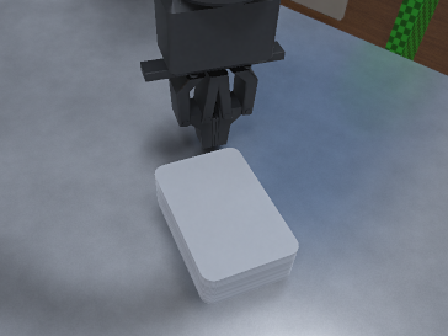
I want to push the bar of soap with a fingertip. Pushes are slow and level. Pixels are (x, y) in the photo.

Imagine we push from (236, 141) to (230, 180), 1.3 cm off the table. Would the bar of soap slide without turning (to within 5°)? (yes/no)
yes
